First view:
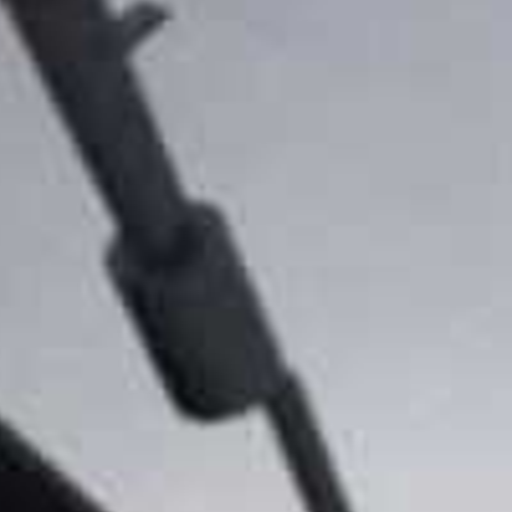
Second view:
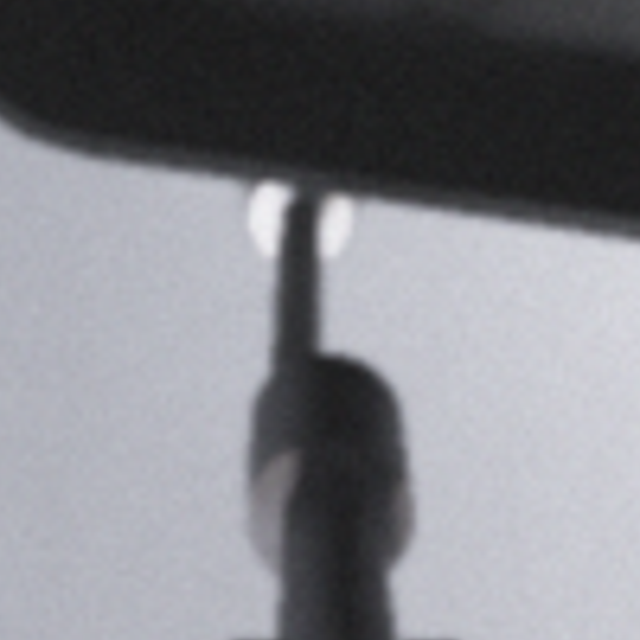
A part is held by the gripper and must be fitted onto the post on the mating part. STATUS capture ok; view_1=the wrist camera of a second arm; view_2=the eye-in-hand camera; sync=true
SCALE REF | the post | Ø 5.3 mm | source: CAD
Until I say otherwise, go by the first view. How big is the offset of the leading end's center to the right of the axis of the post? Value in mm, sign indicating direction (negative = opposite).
-4.8
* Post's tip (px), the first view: (278,385)
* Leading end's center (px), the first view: (228,382)
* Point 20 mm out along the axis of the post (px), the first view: (222,245)
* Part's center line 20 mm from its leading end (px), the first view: (164,241)
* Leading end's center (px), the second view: (326,423)
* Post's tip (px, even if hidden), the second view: (294,453)
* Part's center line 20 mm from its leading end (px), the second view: (330,518)
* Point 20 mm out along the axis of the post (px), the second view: (291,552)
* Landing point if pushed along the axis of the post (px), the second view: (326,411)
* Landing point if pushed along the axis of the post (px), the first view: (235,399)

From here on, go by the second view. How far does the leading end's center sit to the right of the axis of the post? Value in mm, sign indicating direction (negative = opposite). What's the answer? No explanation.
2.8

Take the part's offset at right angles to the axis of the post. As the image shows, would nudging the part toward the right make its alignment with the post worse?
Yes
